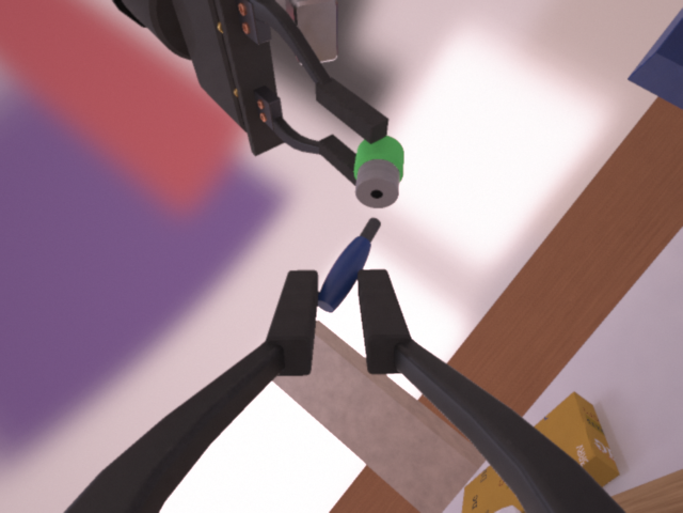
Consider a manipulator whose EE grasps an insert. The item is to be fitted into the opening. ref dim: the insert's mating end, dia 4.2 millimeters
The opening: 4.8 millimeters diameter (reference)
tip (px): x=375, y=222
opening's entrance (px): x=376, y=194
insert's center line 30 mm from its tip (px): x=330, y=297
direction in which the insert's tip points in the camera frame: [0.45, -0.73, 0.51]
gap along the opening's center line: 24.4 mm
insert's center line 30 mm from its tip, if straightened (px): x=367, y=307
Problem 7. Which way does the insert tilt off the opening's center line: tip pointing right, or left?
right
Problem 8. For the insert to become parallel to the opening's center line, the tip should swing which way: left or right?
left
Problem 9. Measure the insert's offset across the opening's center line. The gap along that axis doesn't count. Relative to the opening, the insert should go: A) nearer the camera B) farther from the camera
B
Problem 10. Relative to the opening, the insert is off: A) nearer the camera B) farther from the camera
A
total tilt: 20°
